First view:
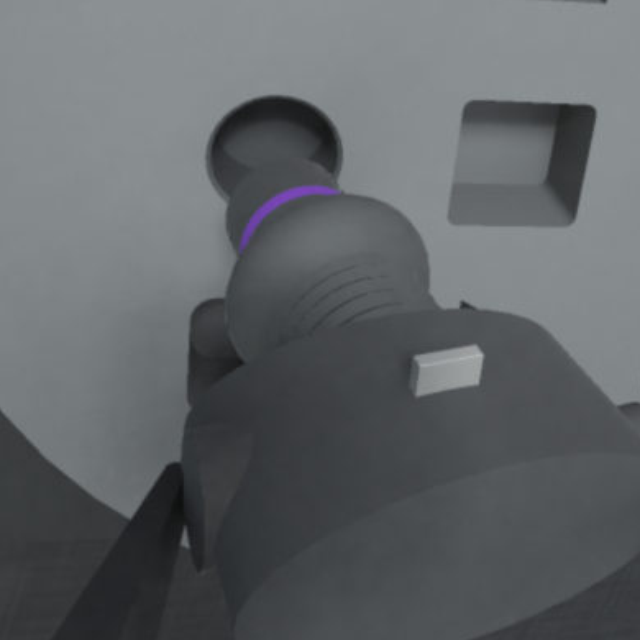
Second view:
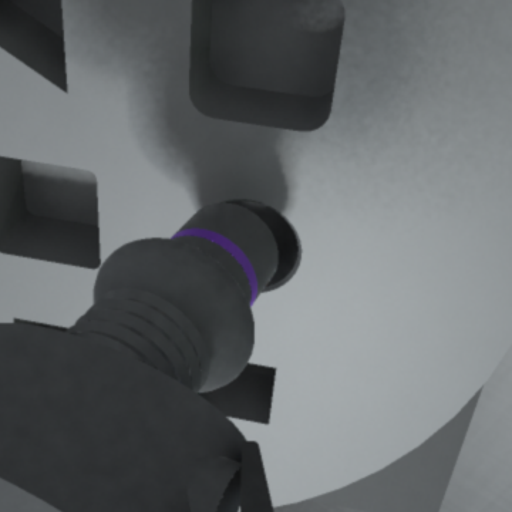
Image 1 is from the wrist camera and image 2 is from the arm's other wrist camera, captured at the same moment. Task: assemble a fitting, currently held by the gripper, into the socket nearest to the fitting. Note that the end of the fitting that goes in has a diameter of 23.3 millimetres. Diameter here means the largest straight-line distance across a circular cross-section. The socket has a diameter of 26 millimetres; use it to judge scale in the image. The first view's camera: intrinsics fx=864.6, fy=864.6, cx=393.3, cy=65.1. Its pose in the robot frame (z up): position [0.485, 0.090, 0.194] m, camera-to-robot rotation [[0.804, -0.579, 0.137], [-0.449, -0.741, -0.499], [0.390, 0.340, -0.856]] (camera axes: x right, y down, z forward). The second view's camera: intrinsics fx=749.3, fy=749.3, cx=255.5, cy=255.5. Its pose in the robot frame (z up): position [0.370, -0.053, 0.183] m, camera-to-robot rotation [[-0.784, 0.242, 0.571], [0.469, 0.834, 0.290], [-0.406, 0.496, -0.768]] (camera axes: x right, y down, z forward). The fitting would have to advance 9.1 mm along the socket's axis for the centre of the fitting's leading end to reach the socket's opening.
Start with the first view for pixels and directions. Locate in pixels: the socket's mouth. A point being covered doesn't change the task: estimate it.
(275, 158)

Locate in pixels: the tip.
(282, 208)

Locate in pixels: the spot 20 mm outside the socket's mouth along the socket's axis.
(278, 206)

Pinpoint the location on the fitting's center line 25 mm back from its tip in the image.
(322, 277)

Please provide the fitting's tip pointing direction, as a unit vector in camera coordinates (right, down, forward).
[-0.38, -0.33, 0.86]

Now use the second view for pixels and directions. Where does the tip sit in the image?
(234, 245)

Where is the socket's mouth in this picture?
(246, 248)

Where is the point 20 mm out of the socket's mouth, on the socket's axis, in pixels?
(229, 296)

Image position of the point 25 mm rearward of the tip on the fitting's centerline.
(183, 304)

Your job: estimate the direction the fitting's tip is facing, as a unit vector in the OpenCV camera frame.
[0.40, -0.51, 0.76]

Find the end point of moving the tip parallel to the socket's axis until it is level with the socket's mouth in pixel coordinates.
(241, 225)

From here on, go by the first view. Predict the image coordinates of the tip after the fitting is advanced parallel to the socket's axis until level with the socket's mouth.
(280, 187)

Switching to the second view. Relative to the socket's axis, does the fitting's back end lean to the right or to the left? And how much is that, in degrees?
13° left

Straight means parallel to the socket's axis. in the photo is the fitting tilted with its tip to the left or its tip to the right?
right

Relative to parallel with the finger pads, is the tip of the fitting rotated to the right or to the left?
right

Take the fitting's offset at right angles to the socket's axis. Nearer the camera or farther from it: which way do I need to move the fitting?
Farther from it.

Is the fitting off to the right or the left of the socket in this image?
The left

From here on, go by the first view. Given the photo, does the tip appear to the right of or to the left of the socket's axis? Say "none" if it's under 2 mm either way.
none
